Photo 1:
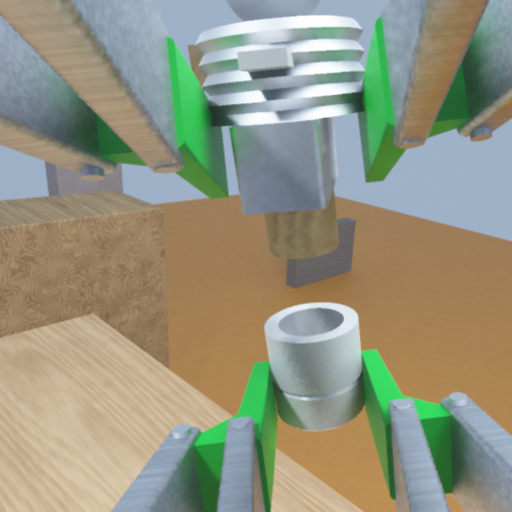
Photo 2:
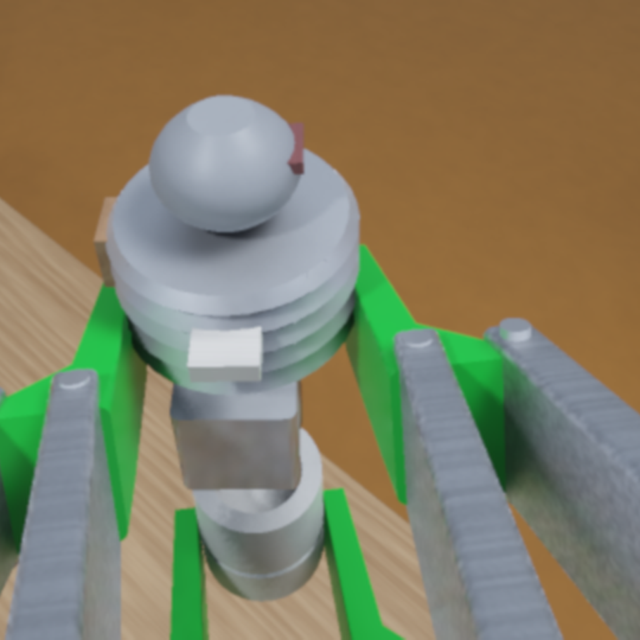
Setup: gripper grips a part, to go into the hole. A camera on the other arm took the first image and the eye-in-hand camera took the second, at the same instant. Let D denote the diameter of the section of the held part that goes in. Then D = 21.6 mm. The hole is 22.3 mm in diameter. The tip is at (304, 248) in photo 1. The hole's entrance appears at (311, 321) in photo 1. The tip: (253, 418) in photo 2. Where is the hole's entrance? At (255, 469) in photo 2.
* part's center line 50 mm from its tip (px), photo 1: (284, 75)
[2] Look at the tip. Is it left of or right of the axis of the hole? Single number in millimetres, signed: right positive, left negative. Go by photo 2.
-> 0.7
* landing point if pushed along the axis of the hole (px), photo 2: (260, 488)
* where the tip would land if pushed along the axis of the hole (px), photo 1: (313, 327)
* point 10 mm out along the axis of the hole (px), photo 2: (253, 445)
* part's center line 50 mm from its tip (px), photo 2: (235, 254)
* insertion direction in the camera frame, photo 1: [0.09, 0.94, 0.34]
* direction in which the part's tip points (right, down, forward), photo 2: [0.06, 0.80, 0.60]
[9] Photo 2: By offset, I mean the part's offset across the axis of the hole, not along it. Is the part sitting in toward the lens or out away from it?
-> in
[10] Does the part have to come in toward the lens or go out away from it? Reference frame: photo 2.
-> out
